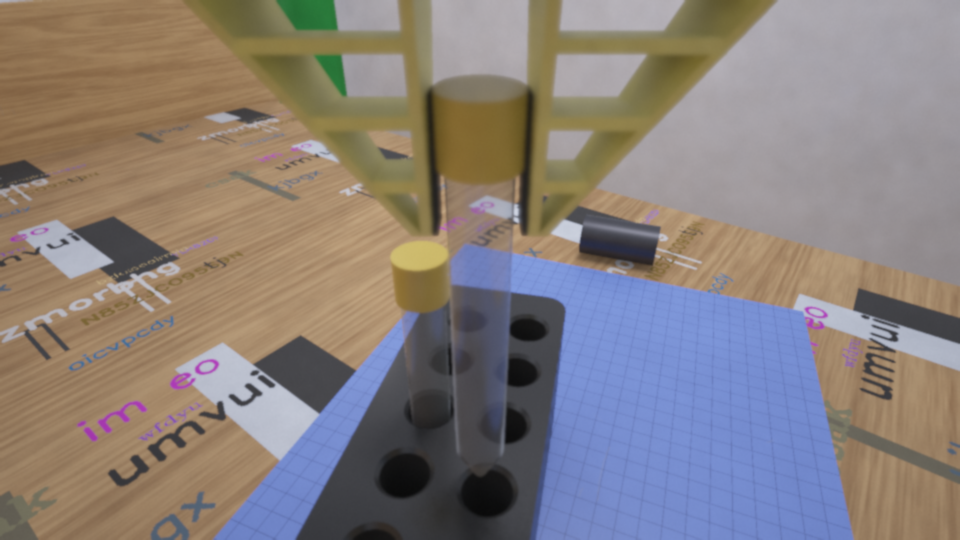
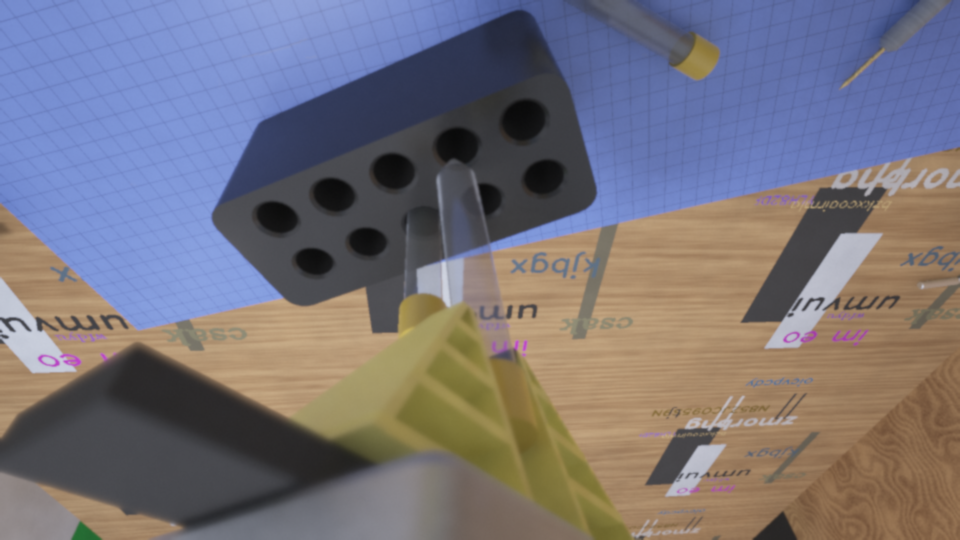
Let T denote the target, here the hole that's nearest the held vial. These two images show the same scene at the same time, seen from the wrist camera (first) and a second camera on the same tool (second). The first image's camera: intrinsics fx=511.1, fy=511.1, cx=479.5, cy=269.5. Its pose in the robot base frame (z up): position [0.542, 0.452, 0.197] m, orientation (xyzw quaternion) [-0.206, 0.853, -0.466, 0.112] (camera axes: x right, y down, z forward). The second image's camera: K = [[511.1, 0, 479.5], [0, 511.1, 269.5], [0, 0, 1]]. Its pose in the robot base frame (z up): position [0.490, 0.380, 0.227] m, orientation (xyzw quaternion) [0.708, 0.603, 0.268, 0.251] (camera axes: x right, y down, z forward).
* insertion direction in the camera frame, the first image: [0.00, 0.84, 0.54]
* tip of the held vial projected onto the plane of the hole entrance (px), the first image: x=480, y=478
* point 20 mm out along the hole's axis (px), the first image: x=487, y=442
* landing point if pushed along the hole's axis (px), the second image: x=453, y=158
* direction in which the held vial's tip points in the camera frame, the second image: [-0.12, -0.65, 0.75]
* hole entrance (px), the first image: x=487, y=489
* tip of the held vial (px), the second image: x=453, y=163
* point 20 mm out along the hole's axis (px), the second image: x=460, y=180

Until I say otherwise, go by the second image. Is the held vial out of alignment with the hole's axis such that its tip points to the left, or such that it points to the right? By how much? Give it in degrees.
3 deg left

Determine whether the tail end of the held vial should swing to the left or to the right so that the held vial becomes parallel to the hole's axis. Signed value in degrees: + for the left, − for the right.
3
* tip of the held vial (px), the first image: x=480, y=471
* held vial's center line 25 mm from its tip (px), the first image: x=480, y=414
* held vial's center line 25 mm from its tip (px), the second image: x=459, y=203
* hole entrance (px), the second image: x=457, y=149

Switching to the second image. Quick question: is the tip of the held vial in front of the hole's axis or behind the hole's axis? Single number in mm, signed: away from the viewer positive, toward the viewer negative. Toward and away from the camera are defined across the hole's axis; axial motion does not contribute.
3.5

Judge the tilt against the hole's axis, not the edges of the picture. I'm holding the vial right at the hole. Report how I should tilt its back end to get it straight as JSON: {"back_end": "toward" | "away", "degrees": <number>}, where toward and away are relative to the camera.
{"back_end": "away", "degrees": 2}

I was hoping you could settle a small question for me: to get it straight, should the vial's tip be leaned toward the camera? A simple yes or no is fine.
Yes

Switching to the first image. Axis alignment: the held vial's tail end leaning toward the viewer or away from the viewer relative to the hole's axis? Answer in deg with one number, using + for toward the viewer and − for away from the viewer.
3
